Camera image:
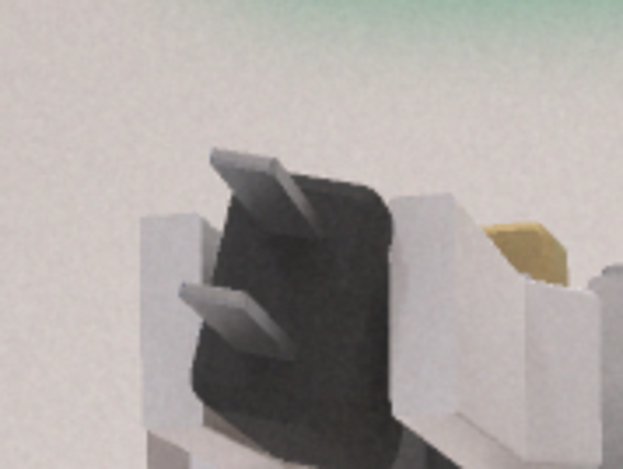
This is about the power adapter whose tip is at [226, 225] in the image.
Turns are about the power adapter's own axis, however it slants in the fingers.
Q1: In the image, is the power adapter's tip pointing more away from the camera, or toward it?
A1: Toward
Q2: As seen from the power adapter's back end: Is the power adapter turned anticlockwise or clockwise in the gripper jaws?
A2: Anticlockwise
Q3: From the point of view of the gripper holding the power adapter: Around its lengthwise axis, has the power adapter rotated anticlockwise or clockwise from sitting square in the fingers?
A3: Anticlockwise
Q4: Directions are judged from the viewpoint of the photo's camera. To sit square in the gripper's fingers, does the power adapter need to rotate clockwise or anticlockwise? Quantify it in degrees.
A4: 13° anticlockwise
